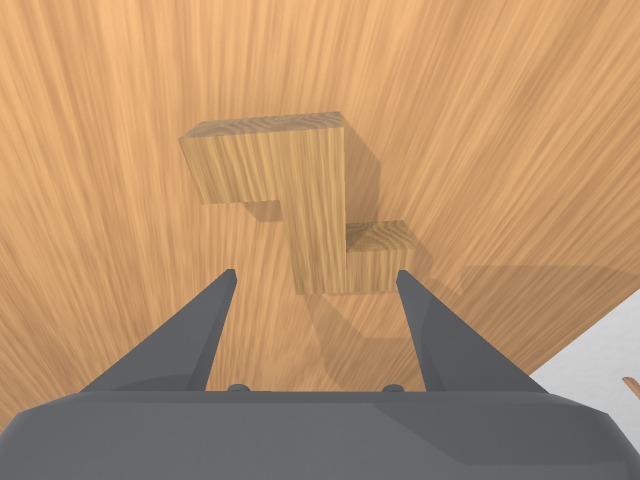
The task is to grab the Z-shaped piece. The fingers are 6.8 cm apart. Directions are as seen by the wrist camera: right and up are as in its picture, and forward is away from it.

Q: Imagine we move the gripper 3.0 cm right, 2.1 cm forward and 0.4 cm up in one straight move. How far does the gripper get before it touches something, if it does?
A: About 2.8 cm

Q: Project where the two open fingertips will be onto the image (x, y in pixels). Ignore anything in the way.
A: (308, 260) and (445, 261)

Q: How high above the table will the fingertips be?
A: 1.6 cm

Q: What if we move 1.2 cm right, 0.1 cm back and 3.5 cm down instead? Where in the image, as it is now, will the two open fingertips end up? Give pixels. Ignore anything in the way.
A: (265, 358) and (427, 359)

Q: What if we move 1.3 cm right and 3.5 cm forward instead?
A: (278, 266) and (403, 267)
